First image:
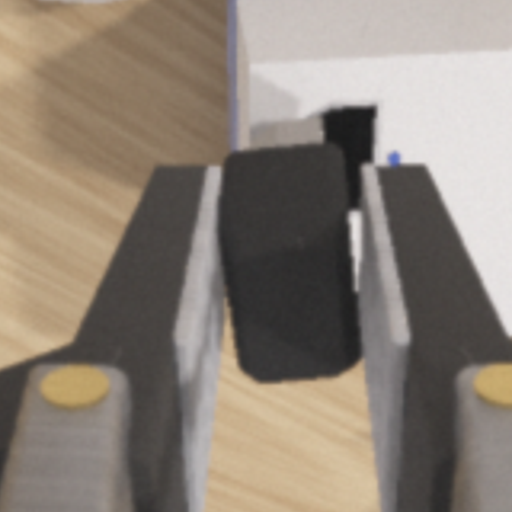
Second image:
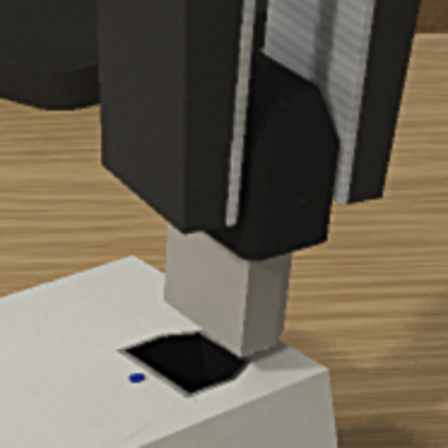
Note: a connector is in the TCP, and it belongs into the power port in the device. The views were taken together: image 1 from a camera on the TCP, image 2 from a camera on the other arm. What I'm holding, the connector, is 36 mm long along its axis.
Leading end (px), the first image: (290, 178)
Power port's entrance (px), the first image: (337, 161)
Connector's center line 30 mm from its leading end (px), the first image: (291, 287)
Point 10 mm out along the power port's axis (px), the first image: (350, 203)
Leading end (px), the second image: (229, 321)
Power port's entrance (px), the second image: (189, 359)
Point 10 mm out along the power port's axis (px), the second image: (177, 292)
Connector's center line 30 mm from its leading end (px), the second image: (247, 117)
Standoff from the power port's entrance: 3 mm
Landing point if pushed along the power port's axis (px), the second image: (232, 343)
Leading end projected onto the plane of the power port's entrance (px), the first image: (287, 164)
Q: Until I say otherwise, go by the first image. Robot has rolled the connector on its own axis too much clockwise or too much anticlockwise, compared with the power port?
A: anticlockwise
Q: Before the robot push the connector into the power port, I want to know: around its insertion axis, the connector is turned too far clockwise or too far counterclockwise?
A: Too far counterclockwise
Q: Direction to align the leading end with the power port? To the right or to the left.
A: Right
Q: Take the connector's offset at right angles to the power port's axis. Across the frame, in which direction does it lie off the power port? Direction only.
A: left
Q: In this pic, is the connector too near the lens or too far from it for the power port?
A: Too near
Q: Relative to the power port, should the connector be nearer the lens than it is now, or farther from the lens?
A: Farther
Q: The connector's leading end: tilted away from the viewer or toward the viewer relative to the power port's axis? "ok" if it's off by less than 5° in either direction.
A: Away
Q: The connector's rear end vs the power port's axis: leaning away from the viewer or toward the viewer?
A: Toward
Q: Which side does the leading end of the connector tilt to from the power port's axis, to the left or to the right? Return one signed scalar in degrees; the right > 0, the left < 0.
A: 4.4
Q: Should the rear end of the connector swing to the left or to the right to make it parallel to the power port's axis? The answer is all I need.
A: Right
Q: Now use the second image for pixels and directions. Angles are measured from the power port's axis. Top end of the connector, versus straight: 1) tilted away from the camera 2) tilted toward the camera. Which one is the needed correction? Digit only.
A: 1
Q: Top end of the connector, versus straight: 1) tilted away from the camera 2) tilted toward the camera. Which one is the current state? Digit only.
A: 2
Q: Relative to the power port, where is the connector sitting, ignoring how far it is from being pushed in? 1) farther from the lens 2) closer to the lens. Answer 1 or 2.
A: 1
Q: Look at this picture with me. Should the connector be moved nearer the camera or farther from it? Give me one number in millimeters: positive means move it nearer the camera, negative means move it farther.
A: +3 mm
